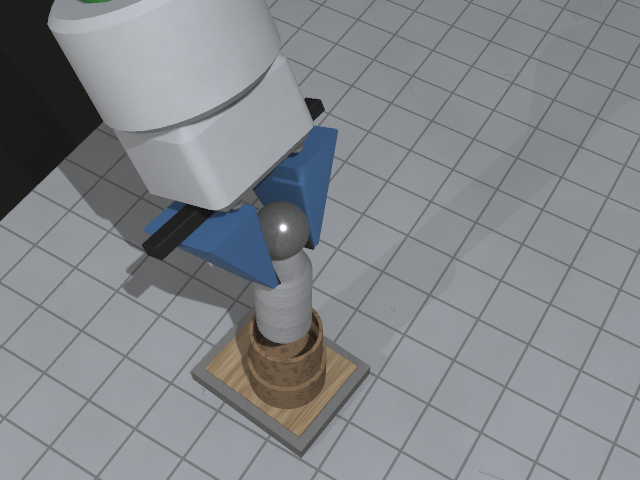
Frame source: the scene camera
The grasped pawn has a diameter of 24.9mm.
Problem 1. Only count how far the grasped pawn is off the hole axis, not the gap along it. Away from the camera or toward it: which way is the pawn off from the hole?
away
